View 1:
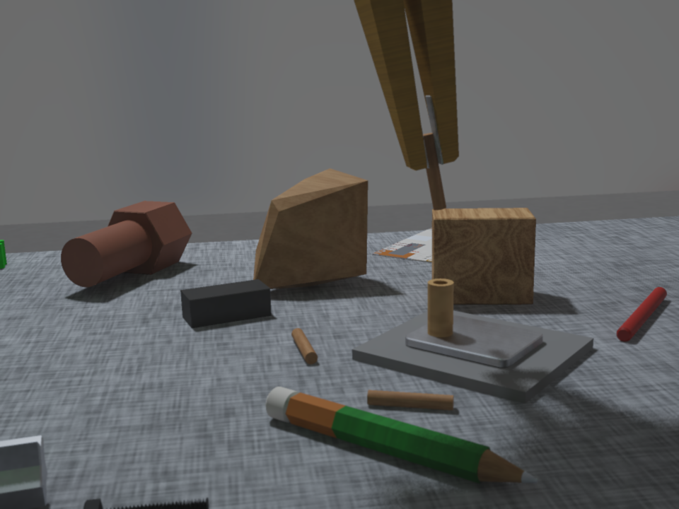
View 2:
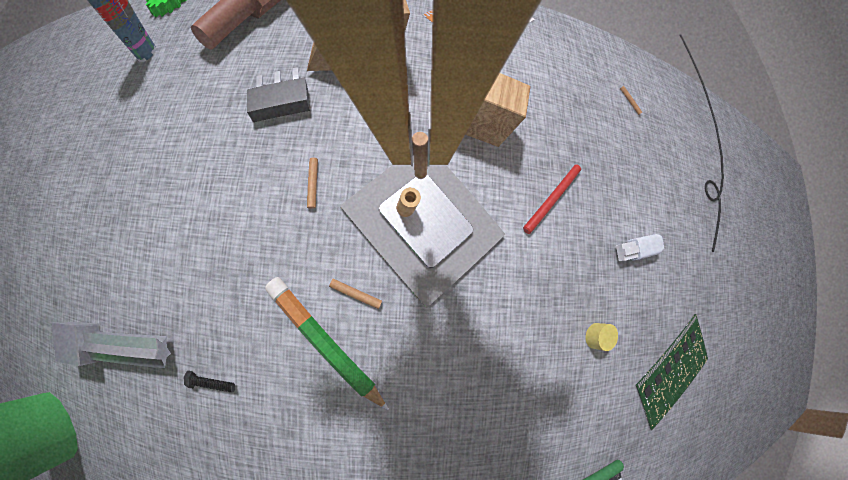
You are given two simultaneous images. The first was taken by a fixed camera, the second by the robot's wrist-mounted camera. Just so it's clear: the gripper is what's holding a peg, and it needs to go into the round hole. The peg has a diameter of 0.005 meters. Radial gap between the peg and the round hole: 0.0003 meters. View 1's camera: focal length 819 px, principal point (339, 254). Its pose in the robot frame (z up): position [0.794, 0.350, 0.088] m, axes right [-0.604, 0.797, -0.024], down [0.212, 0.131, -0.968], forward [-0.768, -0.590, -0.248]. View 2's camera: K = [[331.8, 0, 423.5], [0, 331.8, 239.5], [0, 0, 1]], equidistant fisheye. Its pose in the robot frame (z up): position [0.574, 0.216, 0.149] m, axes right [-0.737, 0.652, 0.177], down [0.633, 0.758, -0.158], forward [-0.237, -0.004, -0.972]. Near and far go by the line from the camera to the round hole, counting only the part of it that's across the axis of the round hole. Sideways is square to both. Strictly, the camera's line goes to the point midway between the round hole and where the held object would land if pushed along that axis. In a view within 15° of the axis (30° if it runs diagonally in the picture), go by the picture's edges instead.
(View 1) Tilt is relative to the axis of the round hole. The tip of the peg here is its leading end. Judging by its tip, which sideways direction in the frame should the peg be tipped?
Left
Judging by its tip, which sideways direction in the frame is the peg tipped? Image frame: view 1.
Right
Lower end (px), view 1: (439, 208)
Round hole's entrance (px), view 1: (440, 282)
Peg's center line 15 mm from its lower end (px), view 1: (432, 170)
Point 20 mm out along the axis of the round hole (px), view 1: (440, 231)
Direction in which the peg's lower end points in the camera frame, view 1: [0.21, 0.95, 0.24]
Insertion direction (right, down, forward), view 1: [0.02, 0.97, 0.25]
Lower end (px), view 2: (420, 173)
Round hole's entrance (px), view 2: (410, 197)
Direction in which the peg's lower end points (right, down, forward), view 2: [0.00, 0.20, 0.98]
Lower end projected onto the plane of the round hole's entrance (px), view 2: (410, 194)
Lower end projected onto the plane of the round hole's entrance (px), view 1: (439, 281)
